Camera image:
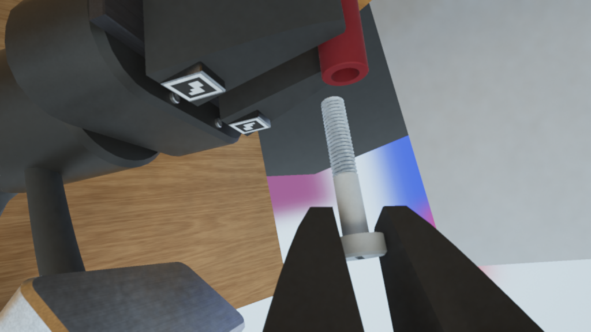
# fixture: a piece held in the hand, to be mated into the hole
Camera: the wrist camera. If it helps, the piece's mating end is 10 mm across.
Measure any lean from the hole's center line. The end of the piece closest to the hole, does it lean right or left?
It leans left.
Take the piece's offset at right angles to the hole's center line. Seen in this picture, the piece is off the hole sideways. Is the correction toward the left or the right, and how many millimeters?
Toward the right, 7 mm
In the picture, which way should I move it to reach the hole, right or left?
right
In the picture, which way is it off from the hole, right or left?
left
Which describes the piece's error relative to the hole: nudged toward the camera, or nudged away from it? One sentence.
It's nudged away from the camera.
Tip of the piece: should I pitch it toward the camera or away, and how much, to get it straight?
Toward, 10°
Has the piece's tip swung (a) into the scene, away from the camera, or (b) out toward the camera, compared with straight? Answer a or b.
a
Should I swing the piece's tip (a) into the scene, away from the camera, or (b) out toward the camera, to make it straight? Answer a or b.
b
